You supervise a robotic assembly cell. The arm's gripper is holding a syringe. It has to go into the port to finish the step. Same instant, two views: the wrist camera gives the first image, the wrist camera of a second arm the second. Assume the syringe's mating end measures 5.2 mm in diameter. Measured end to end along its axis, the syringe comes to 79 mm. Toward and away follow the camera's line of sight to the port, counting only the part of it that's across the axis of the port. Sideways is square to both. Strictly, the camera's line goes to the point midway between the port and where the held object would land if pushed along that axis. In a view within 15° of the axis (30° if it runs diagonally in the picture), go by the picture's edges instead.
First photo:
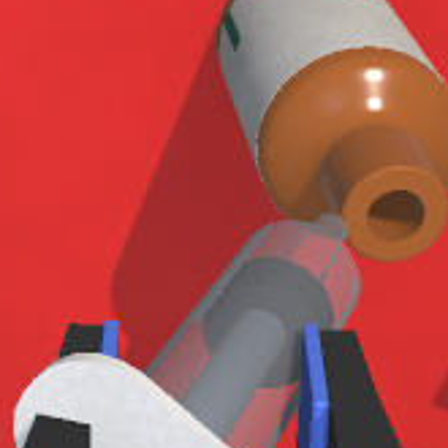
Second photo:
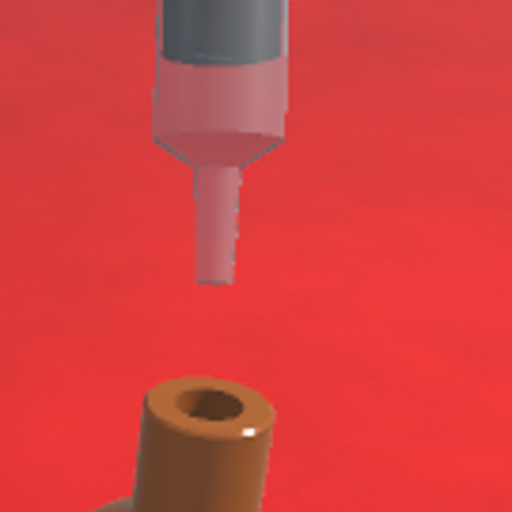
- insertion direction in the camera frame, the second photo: [-0.05, 0.85, 0.52]
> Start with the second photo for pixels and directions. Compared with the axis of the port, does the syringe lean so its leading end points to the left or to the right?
right
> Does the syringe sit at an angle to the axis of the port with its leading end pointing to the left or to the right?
right
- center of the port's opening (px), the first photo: (395, 216)
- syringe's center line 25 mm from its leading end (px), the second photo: (220, 53)
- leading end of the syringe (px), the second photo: (214, 284)
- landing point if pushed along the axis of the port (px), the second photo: (204, 360)
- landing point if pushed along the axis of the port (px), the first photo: (316, 195)
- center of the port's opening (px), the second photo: (209, 404)
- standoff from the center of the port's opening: 9.3 mm
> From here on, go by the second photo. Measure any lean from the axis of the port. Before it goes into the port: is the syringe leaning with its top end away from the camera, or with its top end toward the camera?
away
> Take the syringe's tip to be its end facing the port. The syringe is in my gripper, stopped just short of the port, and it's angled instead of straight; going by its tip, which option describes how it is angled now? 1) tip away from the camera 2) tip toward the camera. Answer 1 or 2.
2
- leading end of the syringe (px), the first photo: (331, 229)
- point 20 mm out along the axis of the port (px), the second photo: (232, 228)
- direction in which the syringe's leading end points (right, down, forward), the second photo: [-0.02, 1.00, 0.09]
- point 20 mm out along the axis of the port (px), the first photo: (436, 293)
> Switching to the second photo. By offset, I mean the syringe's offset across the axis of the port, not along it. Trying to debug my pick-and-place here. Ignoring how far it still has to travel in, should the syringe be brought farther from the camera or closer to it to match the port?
Closer
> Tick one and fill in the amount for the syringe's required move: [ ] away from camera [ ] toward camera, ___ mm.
Toward camera, 11.2 mm
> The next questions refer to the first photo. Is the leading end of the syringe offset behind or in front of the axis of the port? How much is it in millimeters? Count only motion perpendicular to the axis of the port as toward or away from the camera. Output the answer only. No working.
in front, 7.8 mm
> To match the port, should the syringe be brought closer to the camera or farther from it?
Farther
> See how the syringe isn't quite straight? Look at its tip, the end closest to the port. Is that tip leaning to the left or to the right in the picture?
Right
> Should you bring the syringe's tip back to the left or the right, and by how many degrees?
The left, 21°
